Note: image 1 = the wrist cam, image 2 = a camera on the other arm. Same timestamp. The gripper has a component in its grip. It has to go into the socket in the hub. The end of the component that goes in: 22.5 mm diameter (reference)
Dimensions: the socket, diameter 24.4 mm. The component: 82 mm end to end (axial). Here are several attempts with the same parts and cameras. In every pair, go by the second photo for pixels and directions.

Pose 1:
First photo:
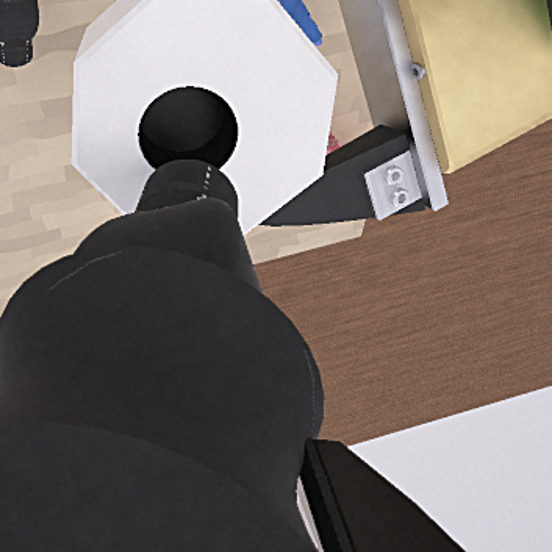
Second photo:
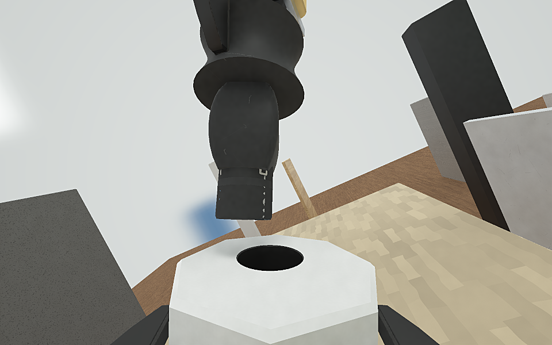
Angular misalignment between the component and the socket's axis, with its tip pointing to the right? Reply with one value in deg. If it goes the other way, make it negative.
-2

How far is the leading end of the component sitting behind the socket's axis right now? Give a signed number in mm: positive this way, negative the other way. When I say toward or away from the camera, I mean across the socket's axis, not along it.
5.5
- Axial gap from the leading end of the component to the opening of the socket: 12.8 mm

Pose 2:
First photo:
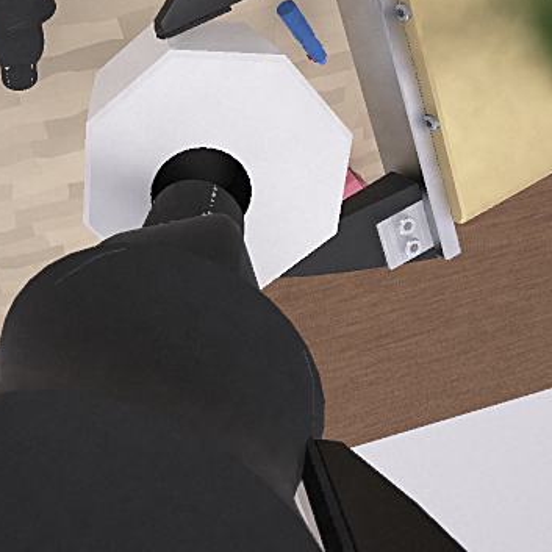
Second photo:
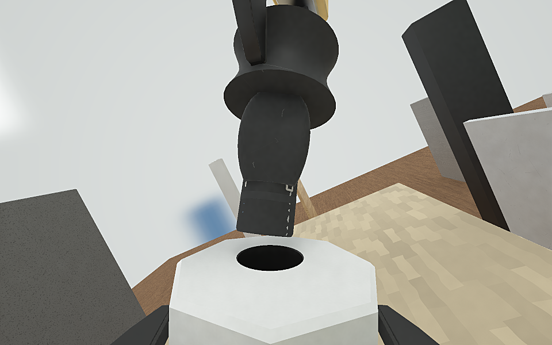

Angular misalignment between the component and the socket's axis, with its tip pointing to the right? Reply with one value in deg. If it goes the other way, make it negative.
-6

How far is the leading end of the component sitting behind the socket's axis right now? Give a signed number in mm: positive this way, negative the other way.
3.0
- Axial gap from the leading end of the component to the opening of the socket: 7.7 mm

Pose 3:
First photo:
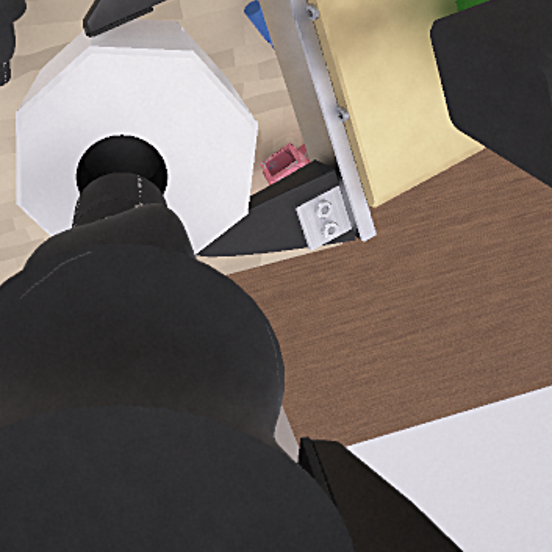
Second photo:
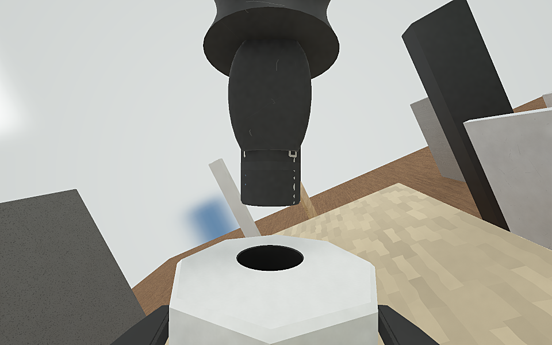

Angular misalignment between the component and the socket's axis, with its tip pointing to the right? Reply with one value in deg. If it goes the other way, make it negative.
0

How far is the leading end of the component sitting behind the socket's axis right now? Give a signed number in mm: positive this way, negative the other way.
0.0
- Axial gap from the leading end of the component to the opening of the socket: 20.2 mm

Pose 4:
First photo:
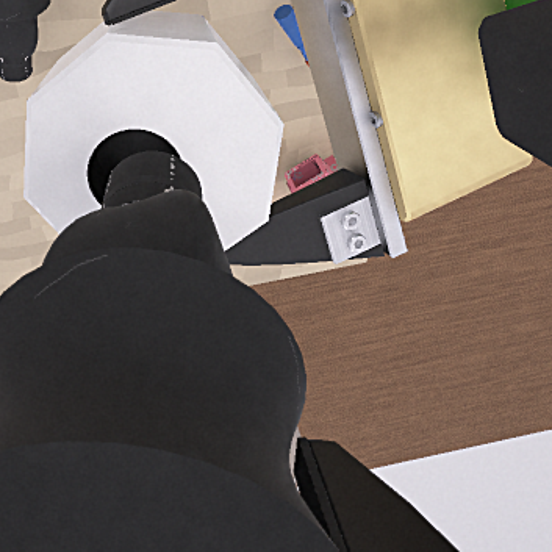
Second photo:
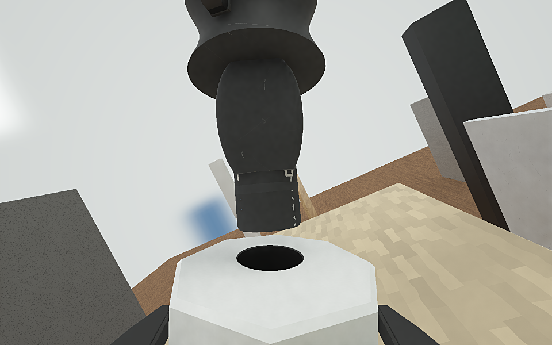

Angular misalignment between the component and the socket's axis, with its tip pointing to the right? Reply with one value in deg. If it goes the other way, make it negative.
5

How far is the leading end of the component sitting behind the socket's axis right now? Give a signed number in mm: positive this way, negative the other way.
-5.1
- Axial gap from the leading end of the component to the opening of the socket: 12.5 mm

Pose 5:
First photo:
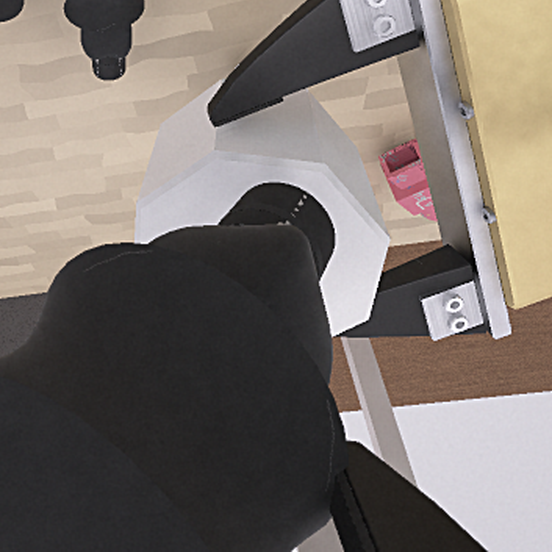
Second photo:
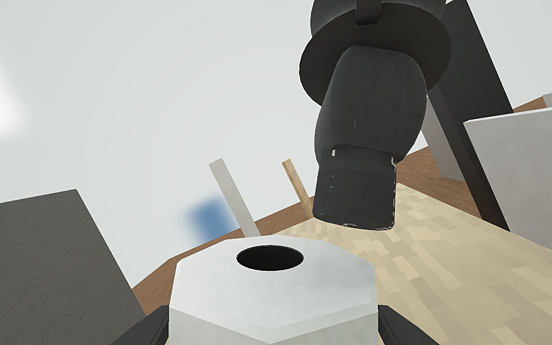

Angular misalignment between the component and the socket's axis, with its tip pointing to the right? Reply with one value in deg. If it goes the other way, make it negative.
-9

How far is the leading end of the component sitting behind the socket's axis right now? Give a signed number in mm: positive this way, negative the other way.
-14.6
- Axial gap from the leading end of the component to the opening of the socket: 16.9 mm
